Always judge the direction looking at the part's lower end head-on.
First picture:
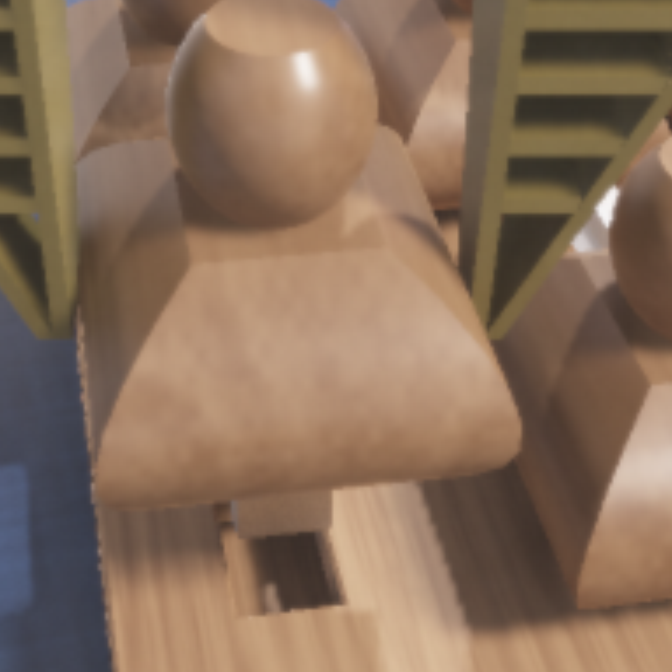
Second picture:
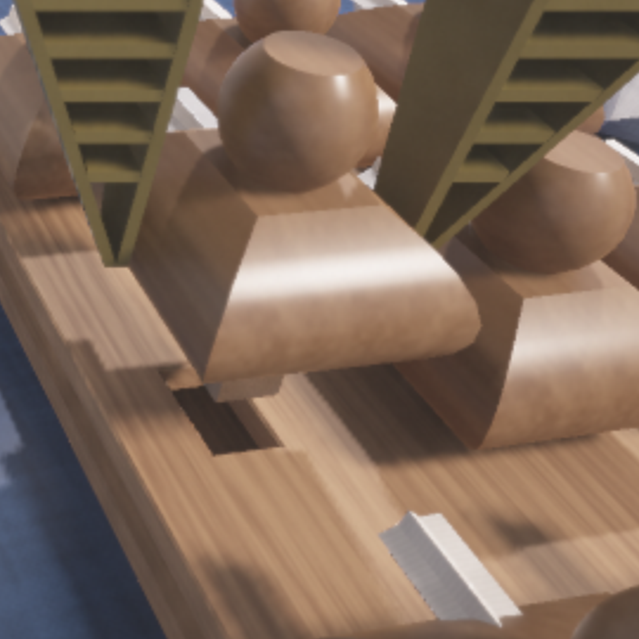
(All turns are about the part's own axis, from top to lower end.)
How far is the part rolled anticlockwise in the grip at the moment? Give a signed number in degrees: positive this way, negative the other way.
-9
